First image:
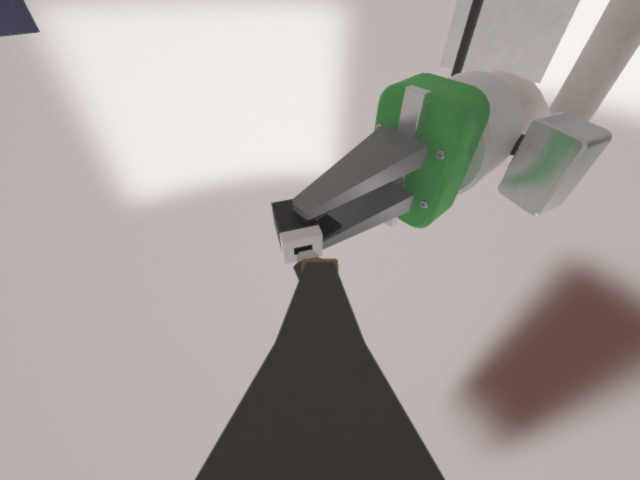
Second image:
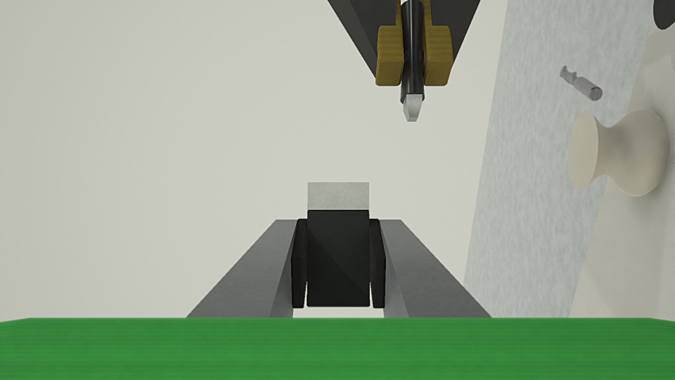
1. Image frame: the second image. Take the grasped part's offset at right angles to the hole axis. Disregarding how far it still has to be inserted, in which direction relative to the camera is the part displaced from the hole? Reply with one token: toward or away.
away
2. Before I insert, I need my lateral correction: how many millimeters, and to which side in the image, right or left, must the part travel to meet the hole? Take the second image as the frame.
18.9 mm, left
